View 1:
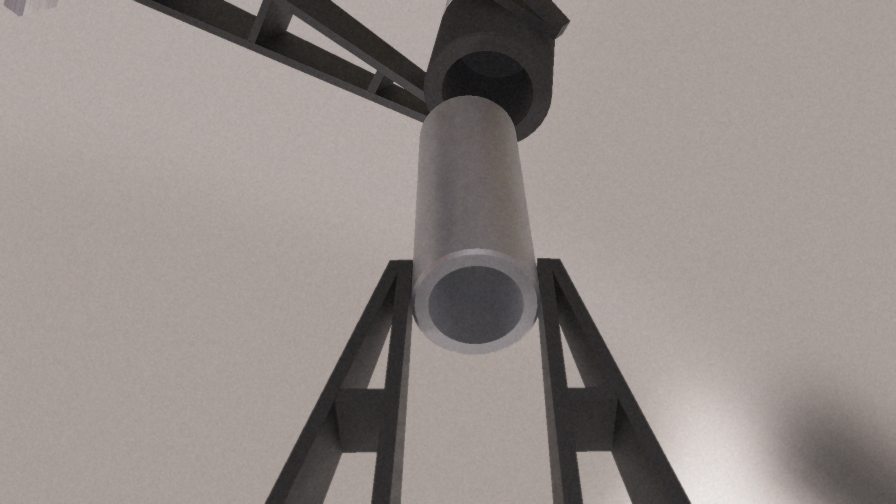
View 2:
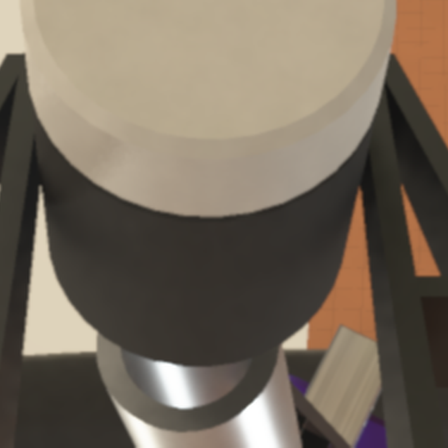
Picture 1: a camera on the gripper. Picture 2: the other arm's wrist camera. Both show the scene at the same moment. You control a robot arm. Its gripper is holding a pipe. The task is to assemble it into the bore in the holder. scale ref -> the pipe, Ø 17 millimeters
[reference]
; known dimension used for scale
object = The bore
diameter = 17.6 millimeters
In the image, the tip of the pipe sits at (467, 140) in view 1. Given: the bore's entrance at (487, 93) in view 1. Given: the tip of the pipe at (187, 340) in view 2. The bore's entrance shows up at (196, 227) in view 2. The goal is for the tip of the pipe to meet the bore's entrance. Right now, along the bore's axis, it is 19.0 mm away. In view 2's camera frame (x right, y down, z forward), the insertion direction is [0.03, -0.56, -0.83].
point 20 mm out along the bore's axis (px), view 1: (478, 146)
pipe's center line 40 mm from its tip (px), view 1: (474, 264)
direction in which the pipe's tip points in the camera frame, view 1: [-0.01, -0.53, 0.85]
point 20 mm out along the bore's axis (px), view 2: (191, 324)
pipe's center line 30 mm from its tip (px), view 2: (218, 433)
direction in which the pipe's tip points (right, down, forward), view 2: [-0.11, -0.51, -0.86]
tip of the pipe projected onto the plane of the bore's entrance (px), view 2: (192, 248)
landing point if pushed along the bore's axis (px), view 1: (477, 90)

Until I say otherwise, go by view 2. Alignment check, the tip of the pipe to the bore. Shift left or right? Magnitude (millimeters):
right, 0.3 mm

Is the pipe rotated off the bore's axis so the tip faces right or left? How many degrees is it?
left, 7°

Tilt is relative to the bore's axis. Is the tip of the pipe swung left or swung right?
It's swung left.

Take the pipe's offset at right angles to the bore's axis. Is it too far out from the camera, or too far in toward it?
Too far in toward the camera, 2.0 mm.

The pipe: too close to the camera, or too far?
Too close

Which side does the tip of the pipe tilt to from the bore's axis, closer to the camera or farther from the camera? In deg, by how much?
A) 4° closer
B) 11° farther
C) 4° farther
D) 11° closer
A

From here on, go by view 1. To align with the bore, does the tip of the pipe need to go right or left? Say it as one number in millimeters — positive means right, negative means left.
2.0
